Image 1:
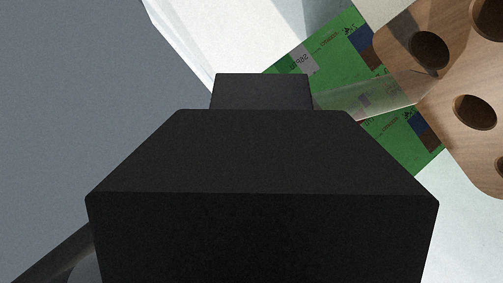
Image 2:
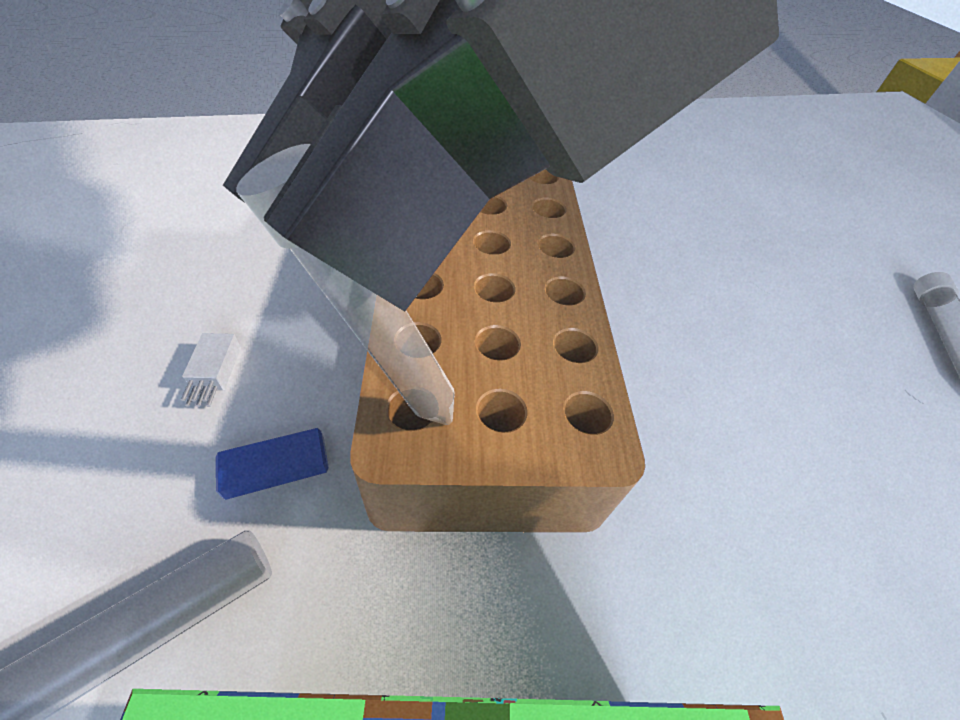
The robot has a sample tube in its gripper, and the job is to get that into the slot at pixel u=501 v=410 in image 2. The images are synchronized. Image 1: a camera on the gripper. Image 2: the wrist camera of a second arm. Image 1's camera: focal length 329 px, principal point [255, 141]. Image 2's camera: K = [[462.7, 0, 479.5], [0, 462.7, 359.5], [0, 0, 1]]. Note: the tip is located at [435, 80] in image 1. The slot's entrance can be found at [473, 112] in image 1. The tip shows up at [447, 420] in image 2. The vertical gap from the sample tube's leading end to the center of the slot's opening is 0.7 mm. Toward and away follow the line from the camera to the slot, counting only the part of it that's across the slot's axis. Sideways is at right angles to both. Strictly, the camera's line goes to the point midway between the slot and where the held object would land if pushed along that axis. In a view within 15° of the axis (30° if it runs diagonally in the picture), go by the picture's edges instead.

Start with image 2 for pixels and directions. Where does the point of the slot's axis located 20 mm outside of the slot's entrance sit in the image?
[511, 367]
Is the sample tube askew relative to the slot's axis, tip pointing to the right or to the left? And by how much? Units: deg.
right, 22°
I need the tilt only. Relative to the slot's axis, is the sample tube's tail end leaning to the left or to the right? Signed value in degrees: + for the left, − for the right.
22
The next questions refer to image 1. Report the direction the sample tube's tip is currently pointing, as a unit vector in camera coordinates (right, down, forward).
[0.94, -0.26, 0.23]
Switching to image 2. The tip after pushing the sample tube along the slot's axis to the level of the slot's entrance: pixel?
[447, 421]
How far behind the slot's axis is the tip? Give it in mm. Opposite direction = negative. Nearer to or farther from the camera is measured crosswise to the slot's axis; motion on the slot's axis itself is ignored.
-6
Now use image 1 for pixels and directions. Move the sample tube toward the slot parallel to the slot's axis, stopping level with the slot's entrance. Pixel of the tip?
[436, 78]
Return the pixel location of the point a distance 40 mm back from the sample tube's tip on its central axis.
[328, 109]
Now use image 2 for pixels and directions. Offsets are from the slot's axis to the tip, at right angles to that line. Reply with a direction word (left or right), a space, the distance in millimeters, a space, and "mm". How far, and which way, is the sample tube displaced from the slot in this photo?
left 14 mm
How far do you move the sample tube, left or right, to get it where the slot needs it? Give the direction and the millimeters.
14 mm right
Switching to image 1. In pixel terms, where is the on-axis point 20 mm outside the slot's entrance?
[431, 151]
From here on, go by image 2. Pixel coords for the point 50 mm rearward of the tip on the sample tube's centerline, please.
[354, 283]
